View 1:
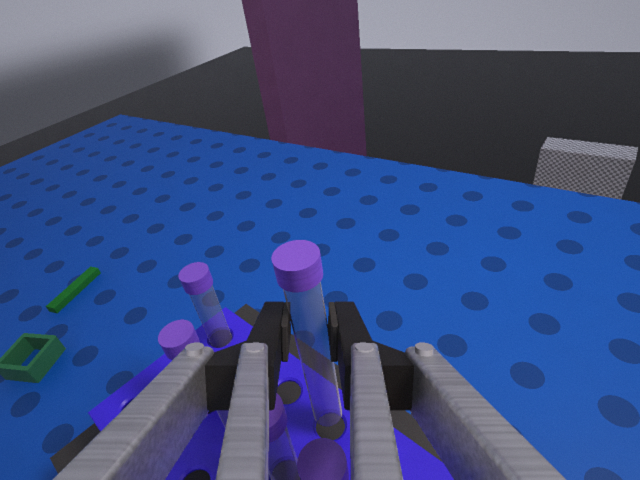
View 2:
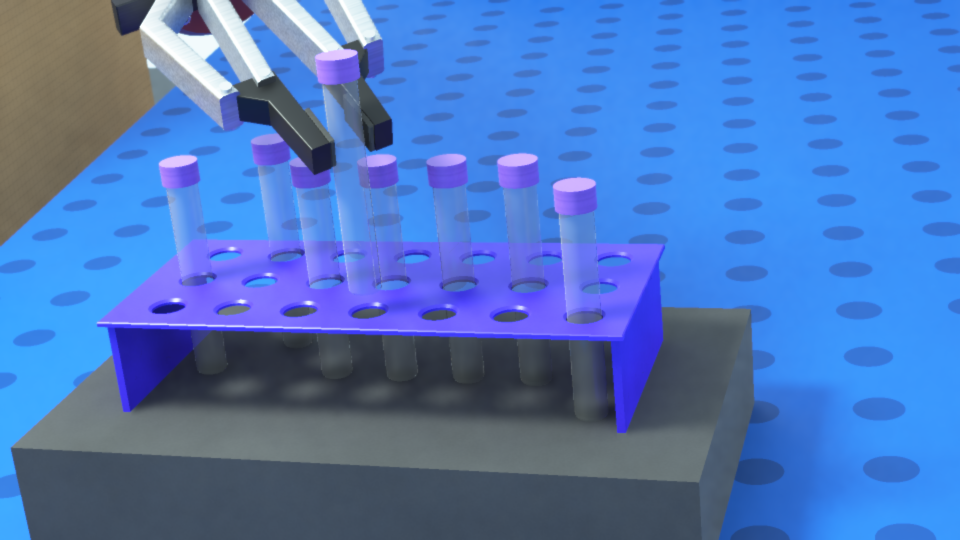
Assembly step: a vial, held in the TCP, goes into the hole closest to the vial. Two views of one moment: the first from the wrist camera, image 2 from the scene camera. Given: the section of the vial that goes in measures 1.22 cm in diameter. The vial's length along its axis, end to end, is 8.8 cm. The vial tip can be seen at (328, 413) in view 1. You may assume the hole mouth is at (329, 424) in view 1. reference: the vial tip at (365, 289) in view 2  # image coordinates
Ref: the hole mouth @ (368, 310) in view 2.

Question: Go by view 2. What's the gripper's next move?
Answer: It's lined up and straight, so push it straight in.
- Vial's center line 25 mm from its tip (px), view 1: (320, 379)
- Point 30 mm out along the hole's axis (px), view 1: (321, 385)
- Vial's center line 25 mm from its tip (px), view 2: (357, 225)
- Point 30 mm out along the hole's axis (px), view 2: (358, 233)
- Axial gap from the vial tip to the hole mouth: 8.4 mm
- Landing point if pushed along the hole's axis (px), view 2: (368, 311)
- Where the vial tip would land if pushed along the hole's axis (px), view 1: (330, 424)
